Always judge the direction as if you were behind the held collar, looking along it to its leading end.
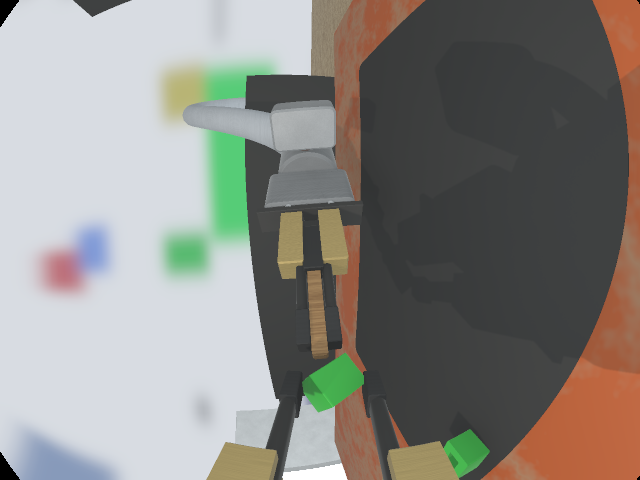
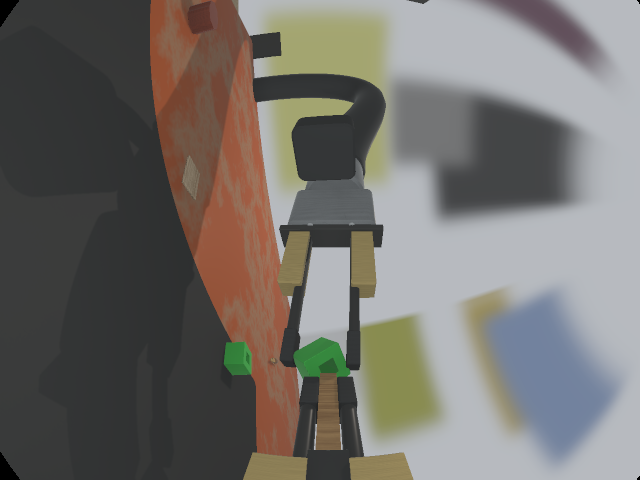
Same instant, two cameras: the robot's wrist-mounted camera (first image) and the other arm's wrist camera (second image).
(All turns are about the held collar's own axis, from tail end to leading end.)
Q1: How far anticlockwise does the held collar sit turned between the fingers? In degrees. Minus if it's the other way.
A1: -25
